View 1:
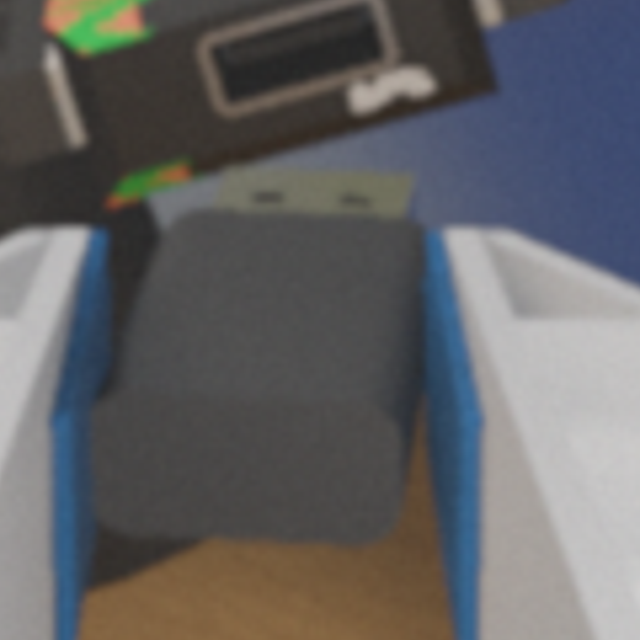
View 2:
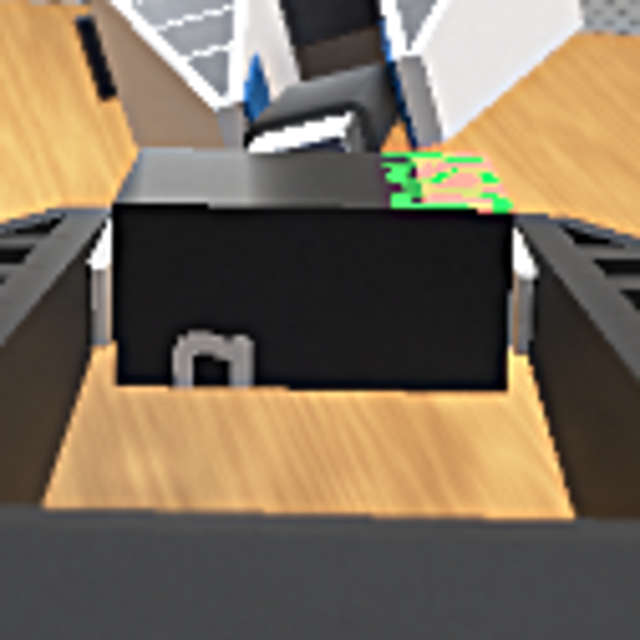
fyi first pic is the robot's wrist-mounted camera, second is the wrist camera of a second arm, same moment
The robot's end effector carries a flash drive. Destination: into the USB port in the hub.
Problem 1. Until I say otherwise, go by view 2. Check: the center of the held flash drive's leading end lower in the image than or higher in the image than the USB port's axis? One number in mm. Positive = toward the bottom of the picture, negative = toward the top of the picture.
1.6

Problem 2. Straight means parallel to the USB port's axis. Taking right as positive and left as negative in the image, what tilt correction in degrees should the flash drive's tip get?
8.1°

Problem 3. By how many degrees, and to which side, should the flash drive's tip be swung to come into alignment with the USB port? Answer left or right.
8.1 degrees, right

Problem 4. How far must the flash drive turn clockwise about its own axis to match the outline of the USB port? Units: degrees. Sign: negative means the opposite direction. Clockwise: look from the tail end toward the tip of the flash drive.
-16.4

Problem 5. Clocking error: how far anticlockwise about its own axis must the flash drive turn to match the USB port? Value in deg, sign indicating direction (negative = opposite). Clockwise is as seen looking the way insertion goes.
16.4
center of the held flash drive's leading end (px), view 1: (320, 202)
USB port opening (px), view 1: (298, 52)
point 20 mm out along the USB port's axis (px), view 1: (306, 130)
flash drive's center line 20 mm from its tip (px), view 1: (285, 324)
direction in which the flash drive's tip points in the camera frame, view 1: [0.12, -0.31, 0.94]
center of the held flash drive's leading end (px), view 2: (295, 164)
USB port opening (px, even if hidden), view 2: (292, 219)
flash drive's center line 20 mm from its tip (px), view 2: (321, 130)
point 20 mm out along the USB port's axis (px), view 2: (295, 171)
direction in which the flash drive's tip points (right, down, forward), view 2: [-0.17, 0.23, -0.96]
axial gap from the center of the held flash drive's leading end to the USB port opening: 30.8 mm
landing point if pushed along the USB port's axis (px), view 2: (290, 236)
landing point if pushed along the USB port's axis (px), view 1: (305, 73)
